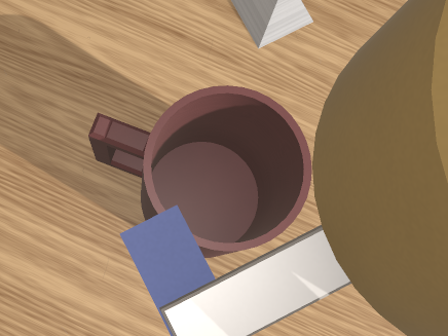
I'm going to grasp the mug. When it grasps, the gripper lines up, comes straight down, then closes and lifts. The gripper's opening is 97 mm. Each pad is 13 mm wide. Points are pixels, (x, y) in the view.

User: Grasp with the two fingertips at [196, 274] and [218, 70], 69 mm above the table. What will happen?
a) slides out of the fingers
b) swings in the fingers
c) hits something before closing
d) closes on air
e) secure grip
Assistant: e
